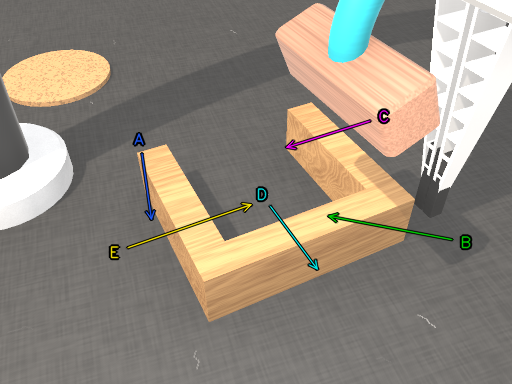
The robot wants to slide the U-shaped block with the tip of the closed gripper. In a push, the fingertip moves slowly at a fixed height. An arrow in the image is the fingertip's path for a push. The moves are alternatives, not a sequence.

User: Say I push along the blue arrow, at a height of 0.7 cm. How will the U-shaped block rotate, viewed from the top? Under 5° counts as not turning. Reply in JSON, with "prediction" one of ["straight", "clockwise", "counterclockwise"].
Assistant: {"prediction": "counterclockwise"}

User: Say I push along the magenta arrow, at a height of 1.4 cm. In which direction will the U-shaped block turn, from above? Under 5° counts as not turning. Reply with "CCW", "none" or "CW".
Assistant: CCW
